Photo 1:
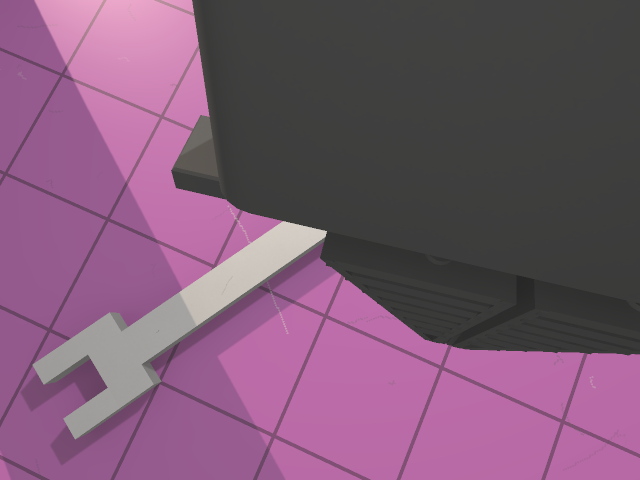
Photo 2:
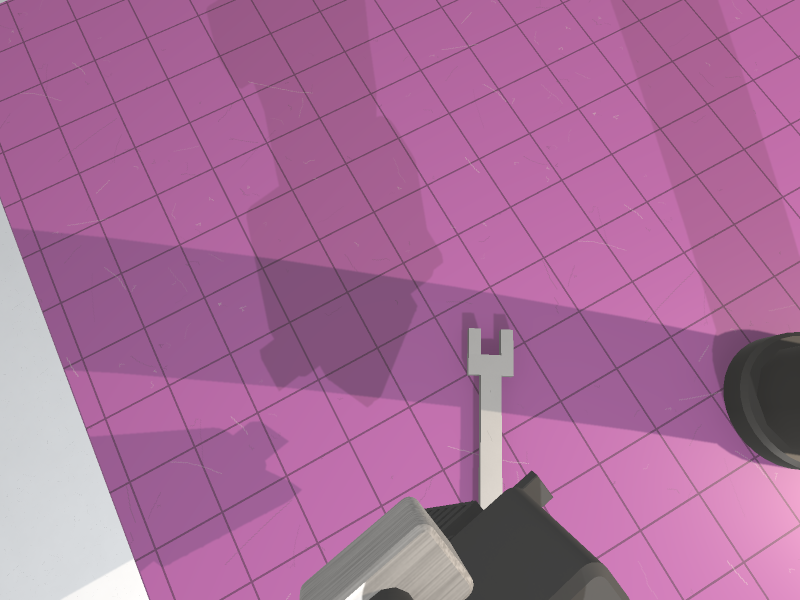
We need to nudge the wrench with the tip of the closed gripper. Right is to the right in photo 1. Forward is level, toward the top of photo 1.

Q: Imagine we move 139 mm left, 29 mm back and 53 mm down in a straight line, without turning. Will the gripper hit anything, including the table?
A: Yes
